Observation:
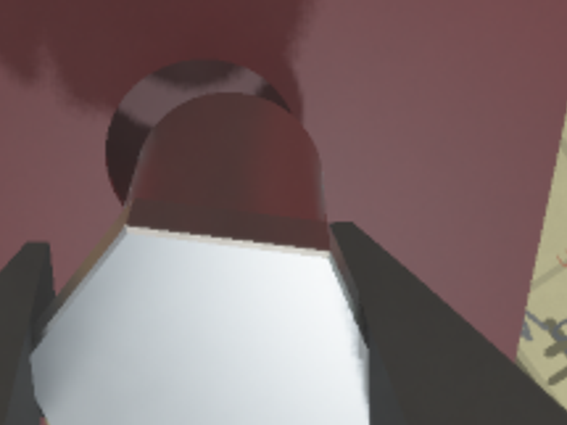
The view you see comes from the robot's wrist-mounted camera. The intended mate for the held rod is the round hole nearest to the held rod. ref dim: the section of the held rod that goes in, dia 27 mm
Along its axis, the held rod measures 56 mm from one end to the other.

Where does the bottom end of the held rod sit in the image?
(229, 180)
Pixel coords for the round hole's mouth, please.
(202, 154)
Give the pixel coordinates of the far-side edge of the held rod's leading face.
(241, 263)
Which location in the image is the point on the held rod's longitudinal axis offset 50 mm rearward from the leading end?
(210, 363)
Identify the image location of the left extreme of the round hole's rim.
(106, 167)
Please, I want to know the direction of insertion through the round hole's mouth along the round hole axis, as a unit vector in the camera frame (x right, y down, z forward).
[-0.01, -0.30, 0.96]
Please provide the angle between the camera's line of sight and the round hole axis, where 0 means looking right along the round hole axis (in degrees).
18.2°
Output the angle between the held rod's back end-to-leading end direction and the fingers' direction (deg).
6.4°
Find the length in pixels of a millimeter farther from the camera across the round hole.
6.1
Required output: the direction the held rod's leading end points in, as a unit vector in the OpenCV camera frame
[0.08, -0.35, 0.93]
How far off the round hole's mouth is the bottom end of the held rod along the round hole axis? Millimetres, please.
13 mm
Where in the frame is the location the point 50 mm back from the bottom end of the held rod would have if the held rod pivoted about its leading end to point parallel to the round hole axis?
(256, 338)
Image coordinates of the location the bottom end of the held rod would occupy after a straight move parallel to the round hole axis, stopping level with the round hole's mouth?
(224, 151)
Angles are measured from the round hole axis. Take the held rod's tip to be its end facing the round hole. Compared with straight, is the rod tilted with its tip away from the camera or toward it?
It's tilted with its tip toward the camera.
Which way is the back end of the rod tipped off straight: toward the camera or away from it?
The back end is tipped away from the camera.
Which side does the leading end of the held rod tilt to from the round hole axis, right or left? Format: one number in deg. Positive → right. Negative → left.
5.8
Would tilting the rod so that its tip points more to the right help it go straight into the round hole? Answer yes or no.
no
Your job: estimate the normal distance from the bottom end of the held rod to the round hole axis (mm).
3 mm
